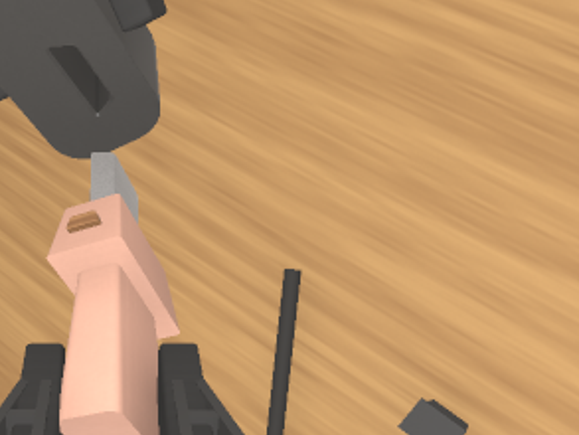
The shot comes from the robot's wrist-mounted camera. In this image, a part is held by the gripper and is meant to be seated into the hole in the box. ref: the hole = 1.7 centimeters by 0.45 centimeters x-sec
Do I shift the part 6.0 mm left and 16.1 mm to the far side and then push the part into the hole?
No. That move goes the wrong way. Roll the part 8° counterclockwise, as seen from its tail end. Shift the part 6.0 mm left and 16.1 mm to the near side. Then guide it straight in.
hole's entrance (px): (83, 78)
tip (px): (117, 177)
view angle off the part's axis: 45°
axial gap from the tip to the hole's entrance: 9.2 mm
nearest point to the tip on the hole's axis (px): (83, 112)
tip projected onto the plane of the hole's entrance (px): (115, 144)
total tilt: 1°
